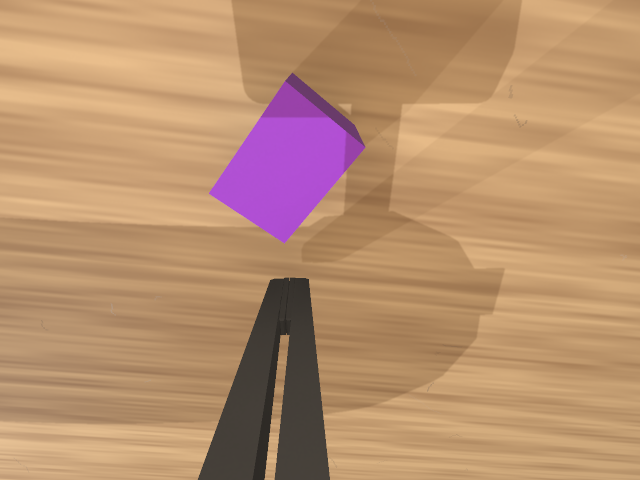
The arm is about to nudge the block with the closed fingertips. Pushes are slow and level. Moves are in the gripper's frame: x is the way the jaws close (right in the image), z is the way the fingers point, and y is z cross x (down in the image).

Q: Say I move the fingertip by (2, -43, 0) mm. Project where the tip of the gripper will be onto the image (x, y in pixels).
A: (289, 171)

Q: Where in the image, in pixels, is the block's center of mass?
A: (288, 156)

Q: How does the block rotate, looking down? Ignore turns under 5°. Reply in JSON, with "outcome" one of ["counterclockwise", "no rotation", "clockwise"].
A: {"outcome": "no rotation"}
